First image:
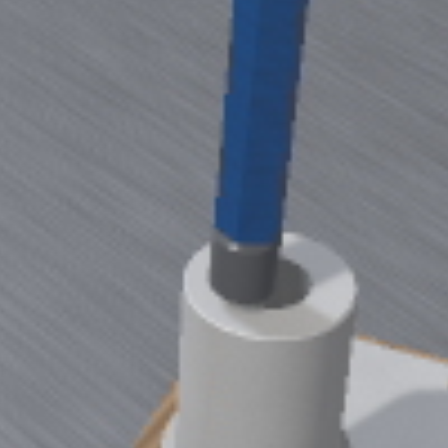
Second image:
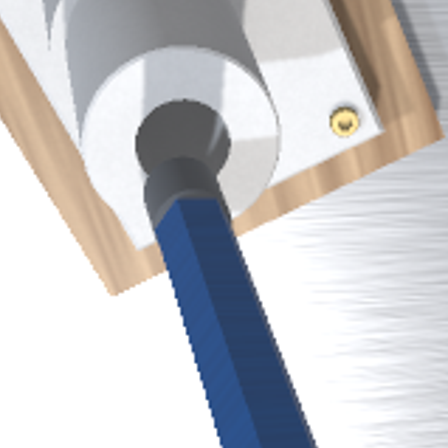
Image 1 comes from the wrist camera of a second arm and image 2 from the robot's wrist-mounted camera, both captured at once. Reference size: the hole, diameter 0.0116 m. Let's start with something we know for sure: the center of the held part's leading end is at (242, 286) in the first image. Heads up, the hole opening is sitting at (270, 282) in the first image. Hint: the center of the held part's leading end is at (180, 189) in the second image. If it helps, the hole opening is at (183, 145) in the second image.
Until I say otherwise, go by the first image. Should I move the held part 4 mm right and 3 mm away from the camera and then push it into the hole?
Yes. It's already straight, so go ahead.
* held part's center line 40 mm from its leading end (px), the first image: (266, 43)
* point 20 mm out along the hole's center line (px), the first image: (280, 164)
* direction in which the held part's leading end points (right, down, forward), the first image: [-0.03, 0.78, 0.63]
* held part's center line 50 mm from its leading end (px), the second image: (258, 414)
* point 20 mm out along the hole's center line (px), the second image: (204, 220)
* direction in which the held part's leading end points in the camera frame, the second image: [-0.25, -0.61, 0.75]
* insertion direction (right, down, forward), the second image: [-0.21, -0.61, 0.76]
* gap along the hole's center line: 1 mm
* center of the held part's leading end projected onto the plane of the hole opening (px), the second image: (178, 183)
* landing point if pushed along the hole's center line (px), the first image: (241, 294)
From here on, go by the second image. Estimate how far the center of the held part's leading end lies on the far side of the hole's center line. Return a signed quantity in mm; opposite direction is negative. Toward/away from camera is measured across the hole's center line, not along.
5
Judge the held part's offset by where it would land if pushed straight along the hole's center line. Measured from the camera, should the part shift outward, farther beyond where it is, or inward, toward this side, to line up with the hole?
Inward
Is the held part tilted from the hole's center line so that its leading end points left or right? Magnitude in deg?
left, 1.9°
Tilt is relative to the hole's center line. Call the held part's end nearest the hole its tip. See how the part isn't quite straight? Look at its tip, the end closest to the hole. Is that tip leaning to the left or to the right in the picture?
Left
